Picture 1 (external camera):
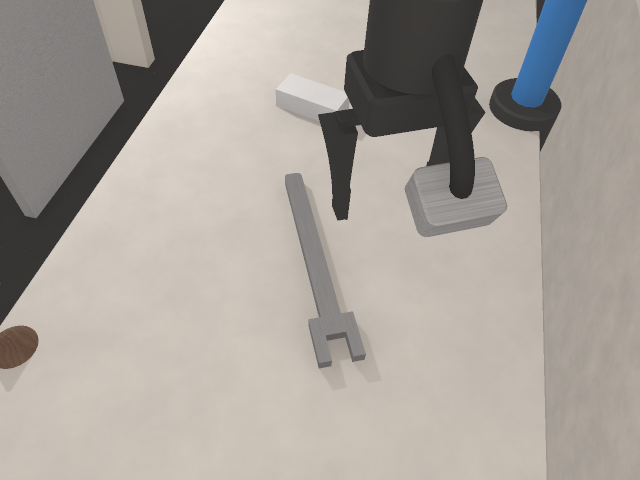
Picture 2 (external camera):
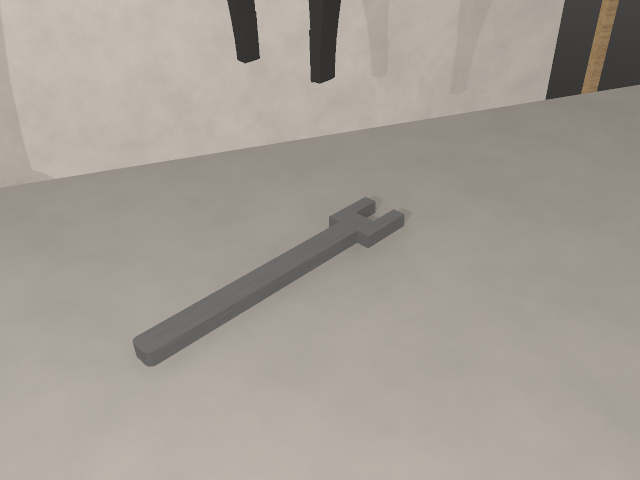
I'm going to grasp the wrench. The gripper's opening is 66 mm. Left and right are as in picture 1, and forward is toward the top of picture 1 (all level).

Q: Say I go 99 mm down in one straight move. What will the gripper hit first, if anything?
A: Nothing
